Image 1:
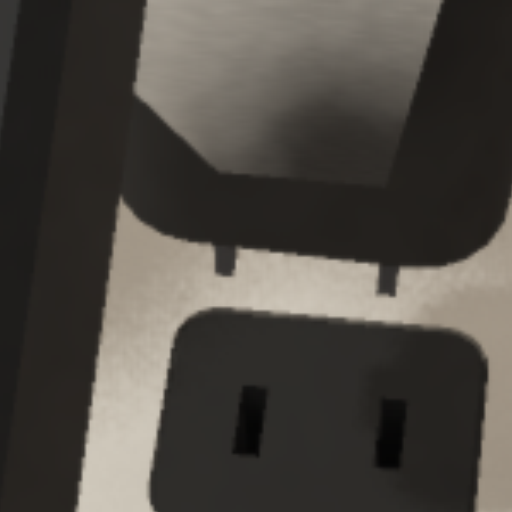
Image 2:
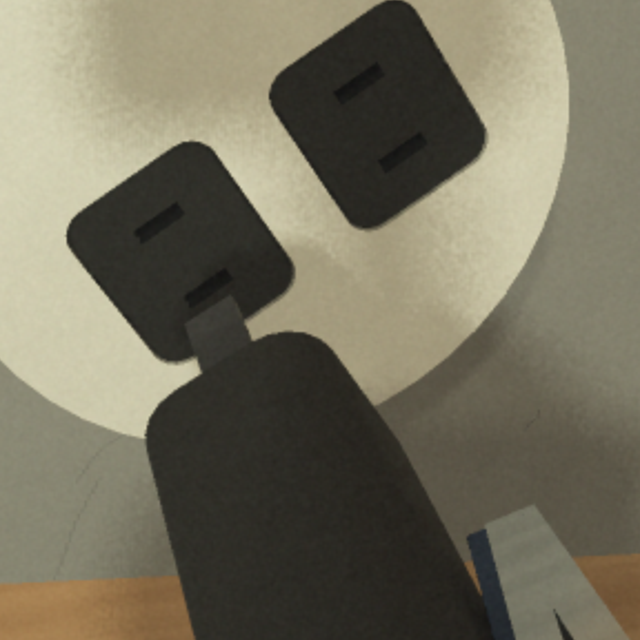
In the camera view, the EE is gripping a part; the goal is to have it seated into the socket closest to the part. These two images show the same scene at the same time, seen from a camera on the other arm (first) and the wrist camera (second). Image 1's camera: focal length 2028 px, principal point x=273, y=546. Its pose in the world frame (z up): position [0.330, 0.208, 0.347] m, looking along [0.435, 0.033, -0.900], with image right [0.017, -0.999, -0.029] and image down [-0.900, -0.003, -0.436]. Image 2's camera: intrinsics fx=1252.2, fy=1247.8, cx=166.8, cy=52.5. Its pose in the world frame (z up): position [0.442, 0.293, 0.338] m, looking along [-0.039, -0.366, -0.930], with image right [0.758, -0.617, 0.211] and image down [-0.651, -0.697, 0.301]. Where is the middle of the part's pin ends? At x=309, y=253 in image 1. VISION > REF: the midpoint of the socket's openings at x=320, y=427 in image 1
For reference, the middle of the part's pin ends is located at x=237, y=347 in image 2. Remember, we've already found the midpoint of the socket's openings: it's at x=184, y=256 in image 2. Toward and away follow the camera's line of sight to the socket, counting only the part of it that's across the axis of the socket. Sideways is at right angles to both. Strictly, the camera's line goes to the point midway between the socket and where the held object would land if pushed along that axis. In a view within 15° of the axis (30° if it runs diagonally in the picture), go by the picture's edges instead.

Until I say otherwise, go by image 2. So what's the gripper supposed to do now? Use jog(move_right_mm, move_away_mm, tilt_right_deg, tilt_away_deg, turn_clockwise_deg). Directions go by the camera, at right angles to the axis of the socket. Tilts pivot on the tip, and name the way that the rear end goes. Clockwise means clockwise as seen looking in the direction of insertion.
jog(-0.9, 0.9, 3, -4, 0)
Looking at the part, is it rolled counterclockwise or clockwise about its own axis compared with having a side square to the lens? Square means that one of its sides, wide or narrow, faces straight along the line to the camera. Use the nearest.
counterclockwise
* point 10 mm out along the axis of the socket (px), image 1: x=319, y=370
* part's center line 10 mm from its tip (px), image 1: x=314, y=185
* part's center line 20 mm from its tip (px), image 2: x=283, y=462
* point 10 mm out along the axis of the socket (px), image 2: x=201, y=291
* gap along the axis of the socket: 26.1 mm
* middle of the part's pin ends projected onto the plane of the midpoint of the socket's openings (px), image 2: x=187, y=248
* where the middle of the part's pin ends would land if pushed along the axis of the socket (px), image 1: x=313, y=416
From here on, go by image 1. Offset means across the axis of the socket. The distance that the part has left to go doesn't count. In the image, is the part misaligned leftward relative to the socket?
Yes
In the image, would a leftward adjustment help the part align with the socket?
No
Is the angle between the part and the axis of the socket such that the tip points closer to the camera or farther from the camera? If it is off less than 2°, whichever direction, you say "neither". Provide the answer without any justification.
farther
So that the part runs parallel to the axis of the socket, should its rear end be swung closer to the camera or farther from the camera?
farther
